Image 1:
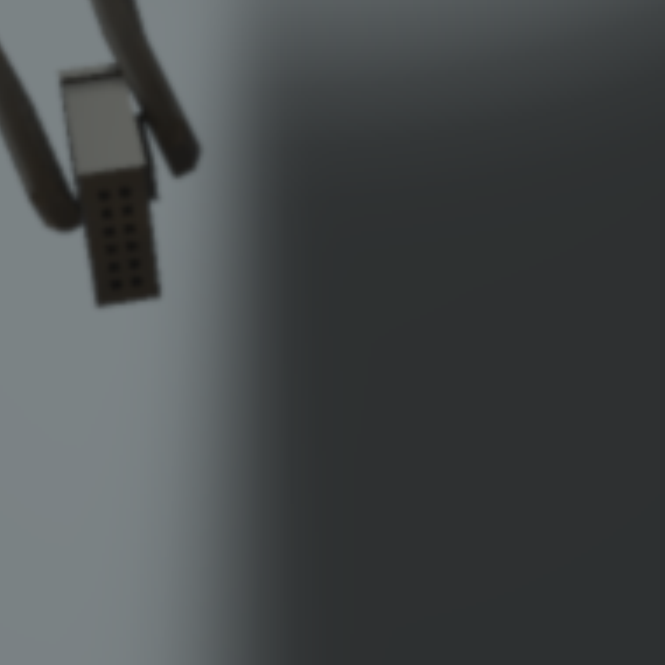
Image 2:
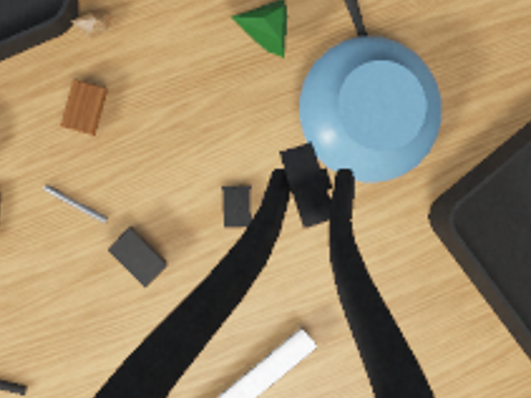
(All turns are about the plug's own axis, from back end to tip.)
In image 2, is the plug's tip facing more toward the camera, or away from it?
Away

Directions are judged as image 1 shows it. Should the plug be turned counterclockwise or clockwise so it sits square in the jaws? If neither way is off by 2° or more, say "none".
Counterclockwise

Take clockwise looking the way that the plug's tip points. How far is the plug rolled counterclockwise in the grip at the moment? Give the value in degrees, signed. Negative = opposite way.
18

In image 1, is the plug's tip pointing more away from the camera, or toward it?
Toward

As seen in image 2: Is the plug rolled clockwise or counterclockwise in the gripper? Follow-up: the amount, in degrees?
18° counterclockwise

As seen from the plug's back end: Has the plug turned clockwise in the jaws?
No
